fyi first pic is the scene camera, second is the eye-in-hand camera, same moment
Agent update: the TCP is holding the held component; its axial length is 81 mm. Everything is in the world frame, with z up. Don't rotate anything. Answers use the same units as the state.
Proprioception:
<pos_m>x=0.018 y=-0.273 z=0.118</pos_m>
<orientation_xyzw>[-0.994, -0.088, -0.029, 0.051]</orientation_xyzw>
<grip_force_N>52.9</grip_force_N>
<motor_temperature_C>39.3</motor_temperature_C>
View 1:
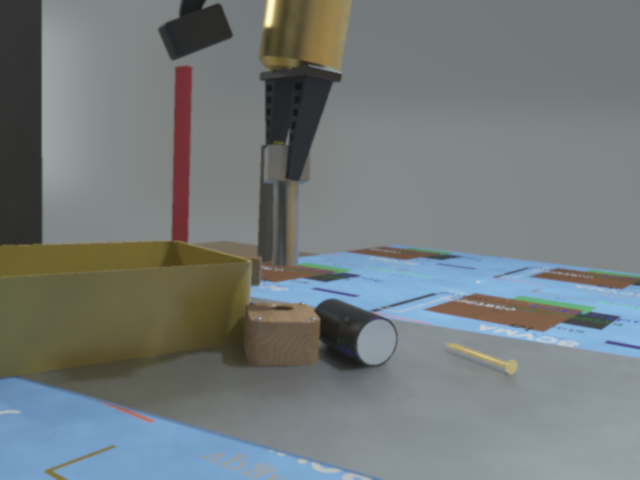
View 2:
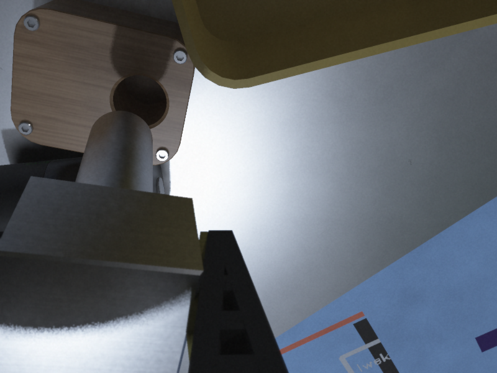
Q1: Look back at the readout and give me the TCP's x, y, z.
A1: x=0.018 y=-0.273 z=0.118
